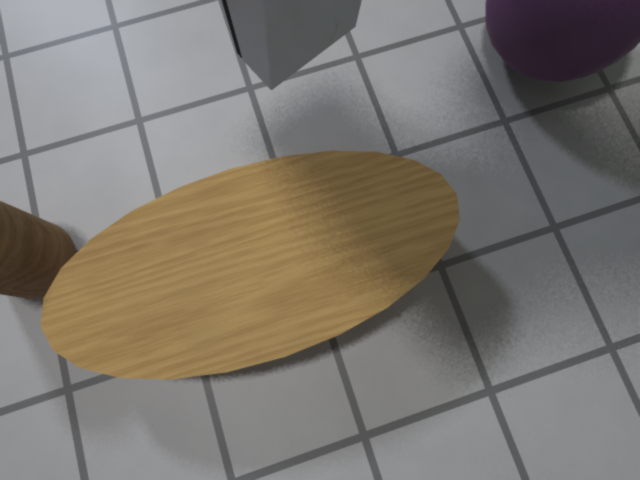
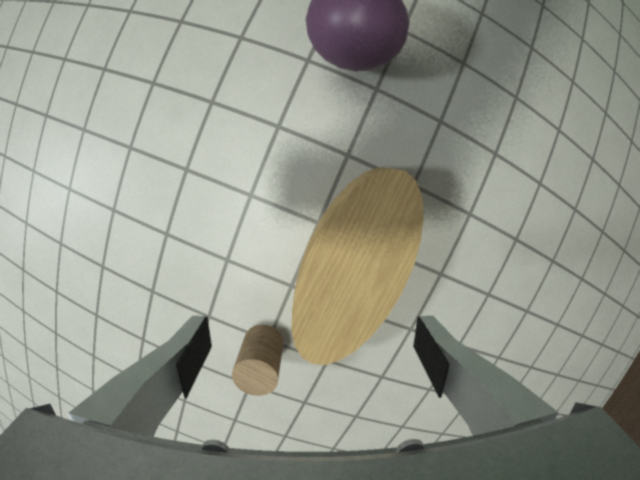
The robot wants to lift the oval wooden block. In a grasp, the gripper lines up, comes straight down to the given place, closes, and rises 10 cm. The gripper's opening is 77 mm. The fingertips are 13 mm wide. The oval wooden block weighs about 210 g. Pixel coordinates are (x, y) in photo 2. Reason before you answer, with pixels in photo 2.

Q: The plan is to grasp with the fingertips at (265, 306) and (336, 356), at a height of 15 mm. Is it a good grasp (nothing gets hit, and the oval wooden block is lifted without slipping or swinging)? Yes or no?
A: Way in: clear.
The fingers overlap it by 22 mm from their tips.
They meet a corner or a slope.
That's too steep for friction to hold.
Answer: No
